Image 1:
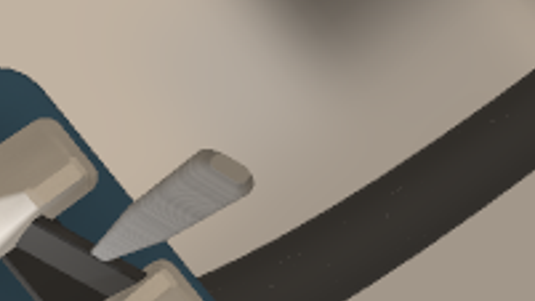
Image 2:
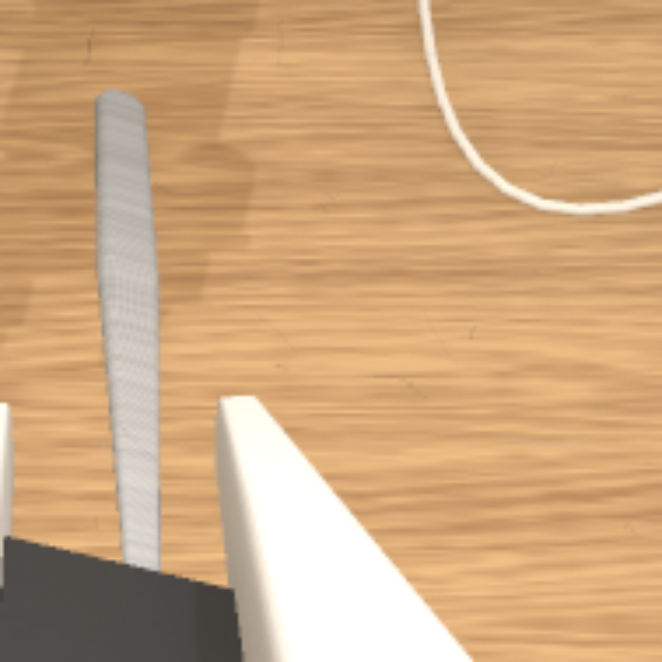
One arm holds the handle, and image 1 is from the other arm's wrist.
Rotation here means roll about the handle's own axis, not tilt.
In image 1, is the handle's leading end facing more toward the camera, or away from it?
toward
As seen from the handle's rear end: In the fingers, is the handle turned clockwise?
yes
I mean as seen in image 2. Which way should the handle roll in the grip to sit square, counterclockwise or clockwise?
counterclockwise
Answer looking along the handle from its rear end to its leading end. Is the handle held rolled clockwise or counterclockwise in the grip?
clockwise
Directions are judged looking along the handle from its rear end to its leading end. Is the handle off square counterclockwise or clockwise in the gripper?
clockwise
